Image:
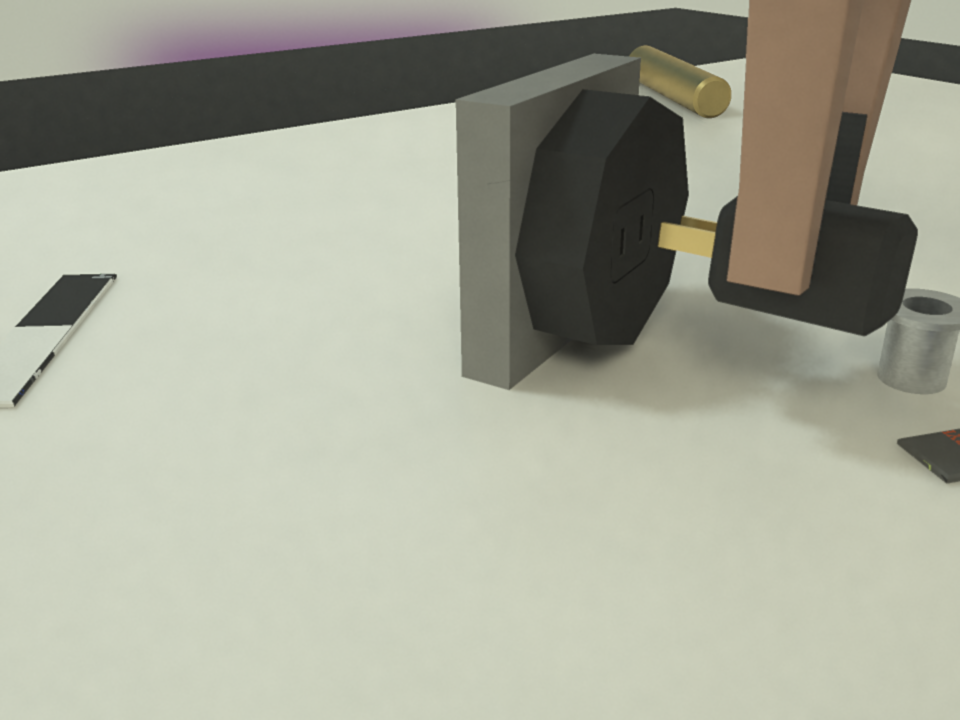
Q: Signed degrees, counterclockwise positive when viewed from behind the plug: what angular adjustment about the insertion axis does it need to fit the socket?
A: +8

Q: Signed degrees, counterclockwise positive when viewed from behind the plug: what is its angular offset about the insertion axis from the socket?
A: -8

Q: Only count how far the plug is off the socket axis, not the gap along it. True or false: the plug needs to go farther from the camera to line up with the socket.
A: True

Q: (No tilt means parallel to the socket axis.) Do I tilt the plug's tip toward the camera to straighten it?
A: Yes.

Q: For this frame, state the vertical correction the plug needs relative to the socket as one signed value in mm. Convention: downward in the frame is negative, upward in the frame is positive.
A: -3.0 mm

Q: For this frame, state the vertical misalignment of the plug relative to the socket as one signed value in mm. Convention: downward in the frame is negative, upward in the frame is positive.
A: +3.0 mm

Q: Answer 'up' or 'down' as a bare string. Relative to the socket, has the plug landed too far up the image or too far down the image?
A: up
